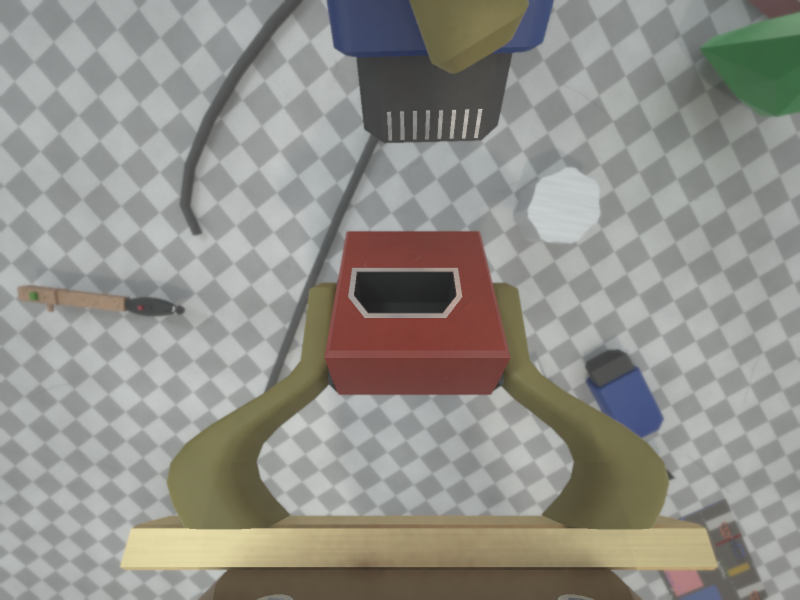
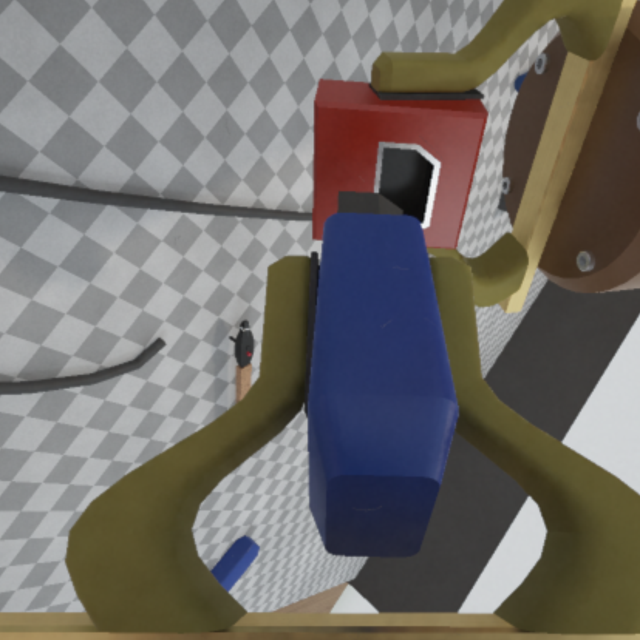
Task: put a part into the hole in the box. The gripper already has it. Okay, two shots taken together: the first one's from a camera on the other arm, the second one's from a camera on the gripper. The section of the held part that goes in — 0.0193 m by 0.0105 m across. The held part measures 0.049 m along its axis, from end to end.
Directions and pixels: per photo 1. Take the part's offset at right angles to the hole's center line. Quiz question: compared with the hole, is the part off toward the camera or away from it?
Away from it
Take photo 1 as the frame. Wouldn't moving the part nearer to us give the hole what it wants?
Yes
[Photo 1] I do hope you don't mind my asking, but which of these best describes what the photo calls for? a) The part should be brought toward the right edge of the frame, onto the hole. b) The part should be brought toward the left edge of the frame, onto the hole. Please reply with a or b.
b
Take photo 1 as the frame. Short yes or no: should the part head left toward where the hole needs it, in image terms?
Yes
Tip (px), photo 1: [430, 125]
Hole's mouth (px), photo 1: [405, 291]
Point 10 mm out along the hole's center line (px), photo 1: [405, 252]
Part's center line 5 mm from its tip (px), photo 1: [432, 86]
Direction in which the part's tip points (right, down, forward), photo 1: [0.02, 0.60, 0.80]
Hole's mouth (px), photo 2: [404, 193]
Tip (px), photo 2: [367, 242]
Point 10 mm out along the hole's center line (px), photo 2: [407, 216]
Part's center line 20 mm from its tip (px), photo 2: [370, 321]
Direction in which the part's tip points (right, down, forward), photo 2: [0.00, -0.66, 0.75]
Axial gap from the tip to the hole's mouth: 26.7 mm
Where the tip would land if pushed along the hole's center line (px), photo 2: [366, 175]
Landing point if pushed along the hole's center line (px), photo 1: [421, 261]
